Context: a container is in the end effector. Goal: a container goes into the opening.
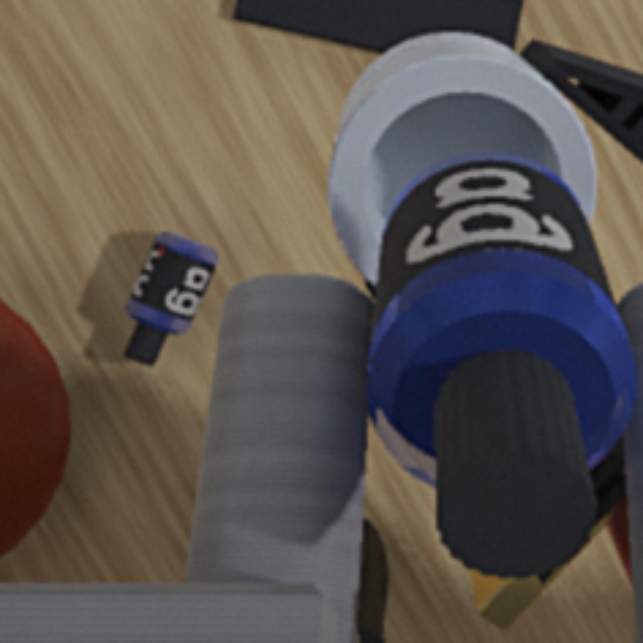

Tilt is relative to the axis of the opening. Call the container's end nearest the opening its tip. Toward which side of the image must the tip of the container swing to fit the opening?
Left
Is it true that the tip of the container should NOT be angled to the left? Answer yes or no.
no
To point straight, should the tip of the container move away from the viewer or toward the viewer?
away
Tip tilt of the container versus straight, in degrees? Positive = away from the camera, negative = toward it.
-7°
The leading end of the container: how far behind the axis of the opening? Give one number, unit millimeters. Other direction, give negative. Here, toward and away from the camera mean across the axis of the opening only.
2
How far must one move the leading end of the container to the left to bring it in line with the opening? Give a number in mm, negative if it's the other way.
1
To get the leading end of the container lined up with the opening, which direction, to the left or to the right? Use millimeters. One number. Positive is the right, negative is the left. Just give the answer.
-1
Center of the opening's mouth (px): (464, 191)
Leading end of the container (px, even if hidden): (485, 241)
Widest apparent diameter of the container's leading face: 165 px
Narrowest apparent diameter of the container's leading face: 148 px
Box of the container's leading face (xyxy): [402, 164, 567, 313]
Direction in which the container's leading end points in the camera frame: [-0.06, -0.42, 0.90]
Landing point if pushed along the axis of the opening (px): (474, 206)
